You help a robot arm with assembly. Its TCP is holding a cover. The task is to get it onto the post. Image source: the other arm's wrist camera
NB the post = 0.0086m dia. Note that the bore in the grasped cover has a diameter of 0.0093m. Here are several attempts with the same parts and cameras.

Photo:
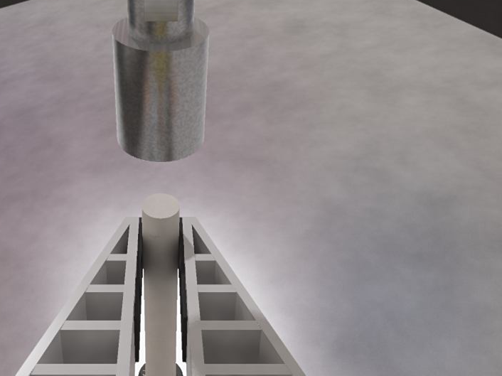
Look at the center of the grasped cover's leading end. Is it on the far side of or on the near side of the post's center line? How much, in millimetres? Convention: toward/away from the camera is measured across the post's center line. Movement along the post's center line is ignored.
near side, 0.1 mm

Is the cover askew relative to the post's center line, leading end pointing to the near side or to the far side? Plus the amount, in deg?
0°

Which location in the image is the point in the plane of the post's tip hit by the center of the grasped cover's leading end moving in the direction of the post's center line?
(160, 205)

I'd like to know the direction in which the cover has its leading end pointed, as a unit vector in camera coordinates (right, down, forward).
[0.00, 0.84, 0.54]

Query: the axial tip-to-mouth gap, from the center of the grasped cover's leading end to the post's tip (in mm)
18.7 mm

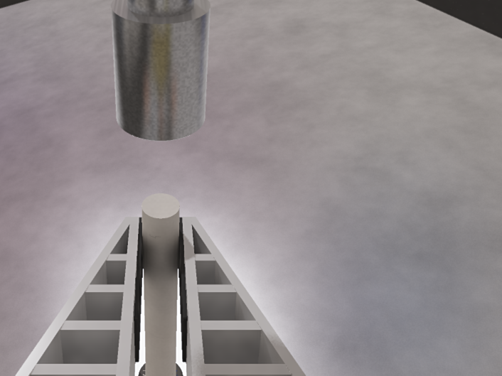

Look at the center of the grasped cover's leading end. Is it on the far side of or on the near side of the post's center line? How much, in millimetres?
0.0 mm

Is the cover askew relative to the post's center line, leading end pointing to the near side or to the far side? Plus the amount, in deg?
0°

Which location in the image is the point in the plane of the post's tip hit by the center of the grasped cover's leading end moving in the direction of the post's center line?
(160, 205)

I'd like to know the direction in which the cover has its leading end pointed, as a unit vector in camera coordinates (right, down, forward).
[0.00, 0.84, 0.54]

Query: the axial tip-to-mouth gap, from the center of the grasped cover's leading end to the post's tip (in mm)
23.6 mm

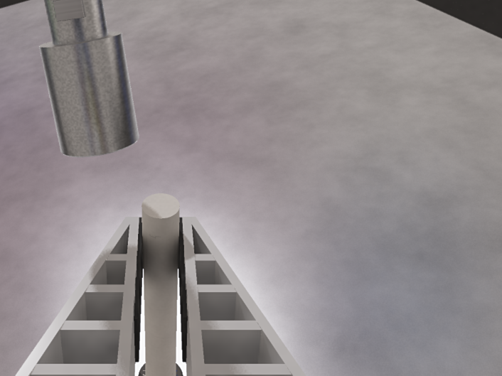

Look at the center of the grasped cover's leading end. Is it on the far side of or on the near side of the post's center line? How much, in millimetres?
far side, 9.4 mm

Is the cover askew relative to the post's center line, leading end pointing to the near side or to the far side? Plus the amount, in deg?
near side, 18°

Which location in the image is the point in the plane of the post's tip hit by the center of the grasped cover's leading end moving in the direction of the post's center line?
(102, 182)

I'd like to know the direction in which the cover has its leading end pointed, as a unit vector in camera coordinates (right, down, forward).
[0.15, 0.96, 0.25]

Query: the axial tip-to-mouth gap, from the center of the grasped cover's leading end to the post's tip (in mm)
11.0 mm

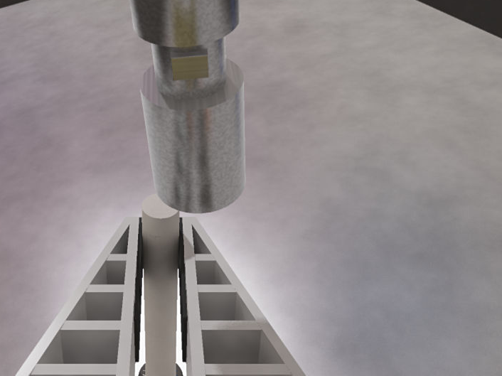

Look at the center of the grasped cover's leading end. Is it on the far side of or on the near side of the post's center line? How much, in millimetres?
near side, 9.2 mm

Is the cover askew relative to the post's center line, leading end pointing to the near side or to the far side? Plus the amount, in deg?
far side, 5°

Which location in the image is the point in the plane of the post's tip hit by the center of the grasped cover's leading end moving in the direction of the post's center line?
(197, 235)

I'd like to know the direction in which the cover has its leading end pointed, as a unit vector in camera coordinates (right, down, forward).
[0.10, 0.79, 0.60]

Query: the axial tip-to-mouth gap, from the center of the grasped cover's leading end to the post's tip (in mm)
14.5 mm

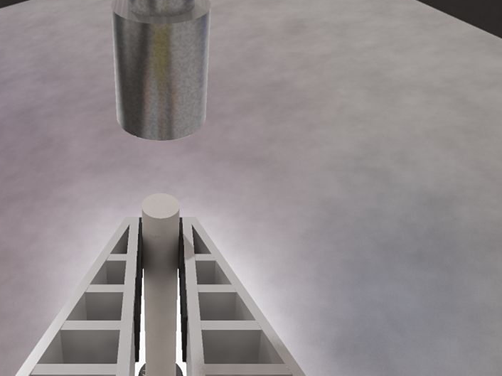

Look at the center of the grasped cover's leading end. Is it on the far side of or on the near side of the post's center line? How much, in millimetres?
near side, 0.2 mm

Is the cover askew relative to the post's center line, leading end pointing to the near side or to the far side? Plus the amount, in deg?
0°

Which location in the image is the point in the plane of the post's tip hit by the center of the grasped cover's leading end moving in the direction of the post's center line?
(161, 206)

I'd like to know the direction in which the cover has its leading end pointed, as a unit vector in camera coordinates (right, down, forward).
[0.00, 0.84, 0.54]

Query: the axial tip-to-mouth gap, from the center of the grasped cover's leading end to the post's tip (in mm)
23.8 mm

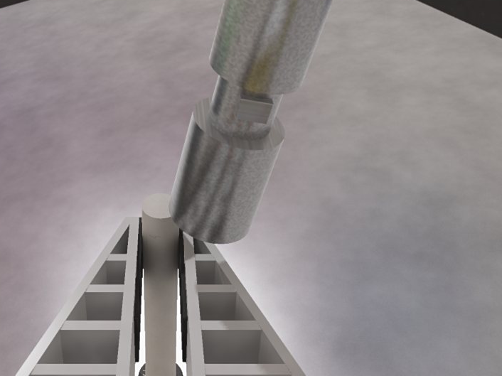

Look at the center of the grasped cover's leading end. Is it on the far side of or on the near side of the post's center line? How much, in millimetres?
near side, 5.6 mm

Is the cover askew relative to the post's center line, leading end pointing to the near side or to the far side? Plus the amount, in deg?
0°

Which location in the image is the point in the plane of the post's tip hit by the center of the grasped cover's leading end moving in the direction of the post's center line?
(209, 224)

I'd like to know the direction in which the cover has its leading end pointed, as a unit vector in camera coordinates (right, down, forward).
[-0.19, 0.82, 0.54]

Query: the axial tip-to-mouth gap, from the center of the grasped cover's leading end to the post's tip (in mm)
3.0 mm
